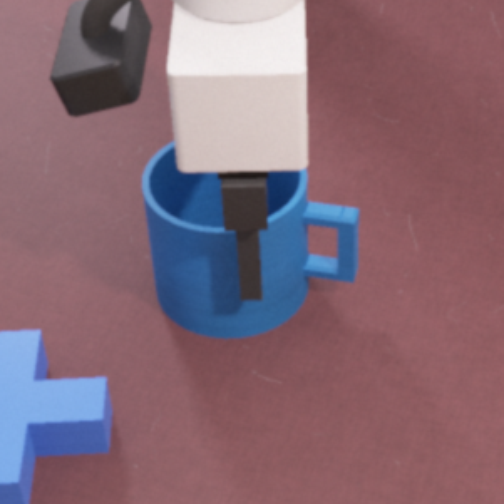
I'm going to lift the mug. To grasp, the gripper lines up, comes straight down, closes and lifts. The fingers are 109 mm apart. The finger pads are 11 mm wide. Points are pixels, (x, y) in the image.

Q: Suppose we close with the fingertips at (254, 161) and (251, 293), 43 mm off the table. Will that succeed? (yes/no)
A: yes
